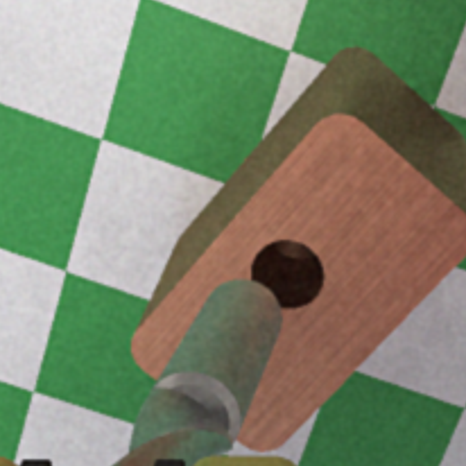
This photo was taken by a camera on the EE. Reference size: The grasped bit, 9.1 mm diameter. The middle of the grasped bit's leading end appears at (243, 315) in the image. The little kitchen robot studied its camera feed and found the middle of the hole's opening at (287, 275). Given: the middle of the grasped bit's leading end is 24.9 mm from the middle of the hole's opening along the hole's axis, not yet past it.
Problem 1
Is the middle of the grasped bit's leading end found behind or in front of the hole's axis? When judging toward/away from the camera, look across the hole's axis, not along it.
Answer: In front
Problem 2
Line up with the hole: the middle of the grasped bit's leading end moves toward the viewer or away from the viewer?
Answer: Away
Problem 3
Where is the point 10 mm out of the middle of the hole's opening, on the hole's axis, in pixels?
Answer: (280, 304)
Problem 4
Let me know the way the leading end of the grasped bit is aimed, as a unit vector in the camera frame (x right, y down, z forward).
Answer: [0.02, -0.39, 0.92]
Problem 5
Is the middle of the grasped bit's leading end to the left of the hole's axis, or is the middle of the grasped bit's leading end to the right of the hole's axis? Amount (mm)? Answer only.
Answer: Left, 4 mm
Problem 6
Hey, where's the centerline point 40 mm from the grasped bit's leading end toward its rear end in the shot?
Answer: (179, 443)
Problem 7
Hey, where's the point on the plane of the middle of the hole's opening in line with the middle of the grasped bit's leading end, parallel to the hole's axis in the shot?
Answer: (266, 241)
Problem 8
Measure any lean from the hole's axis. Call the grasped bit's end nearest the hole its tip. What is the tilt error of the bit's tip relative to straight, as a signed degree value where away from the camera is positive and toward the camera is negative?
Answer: +6°
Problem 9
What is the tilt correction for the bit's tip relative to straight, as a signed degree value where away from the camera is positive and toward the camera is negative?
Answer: -6°
